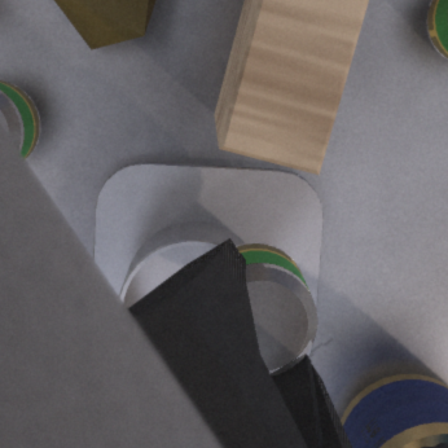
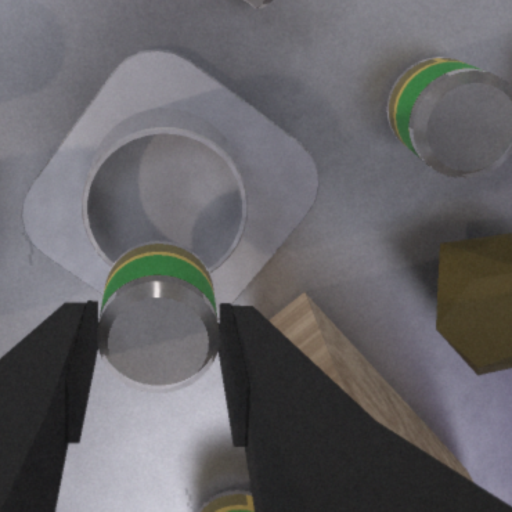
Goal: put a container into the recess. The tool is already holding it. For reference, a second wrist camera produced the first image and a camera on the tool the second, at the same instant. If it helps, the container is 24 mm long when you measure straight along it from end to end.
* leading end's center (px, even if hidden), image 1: (253, 288)
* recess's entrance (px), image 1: (193, 314)
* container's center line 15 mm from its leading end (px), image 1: (258, 310)
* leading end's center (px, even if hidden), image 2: (159, 288)
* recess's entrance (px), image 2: (164, 209)
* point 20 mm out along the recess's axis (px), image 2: (164, 244)
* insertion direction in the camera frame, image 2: [0.01, -0.27, 0.96]
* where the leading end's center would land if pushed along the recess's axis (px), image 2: (159, 277)
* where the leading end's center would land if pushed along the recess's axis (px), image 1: (252, 281)

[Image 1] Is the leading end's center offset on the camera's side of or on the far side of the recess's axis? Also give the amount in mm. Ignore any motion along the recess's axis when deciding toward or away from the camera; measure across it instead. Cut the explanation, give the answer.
6.3 mm to the camera's side

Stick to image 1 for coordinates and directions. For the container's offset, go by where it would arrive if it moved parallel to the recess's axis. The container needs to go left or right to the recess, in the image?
Left

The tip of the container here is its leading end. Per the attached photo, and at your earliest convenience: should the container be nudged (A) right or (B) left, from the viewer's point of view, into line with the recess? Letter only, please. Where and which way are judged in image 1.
B
